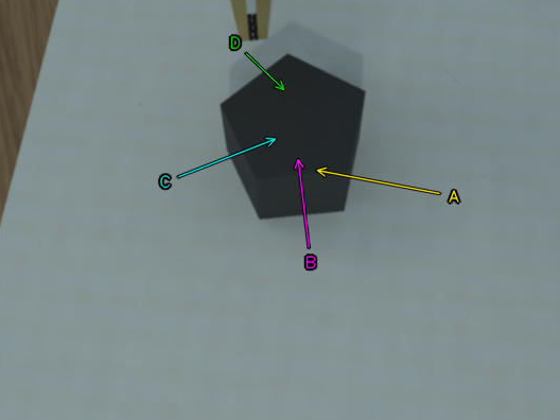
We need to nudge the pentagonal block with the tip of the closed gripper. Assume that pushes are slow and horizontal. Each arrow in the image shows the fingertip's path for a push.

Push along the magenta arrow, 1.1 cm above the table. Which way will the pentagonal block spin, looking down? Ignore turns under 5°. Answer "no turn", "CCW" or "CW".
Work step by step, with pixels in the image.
The push goes from (308, 247) to (298, 159).
In the image, it goes mostly up.
The center of mass is at (295, 141). Projected to the push's height, it's at (295, 153).
The push's line passes through the center of mass.
Pushing up, through the center of mass, slides it with almost no turn.
Answer: no turn
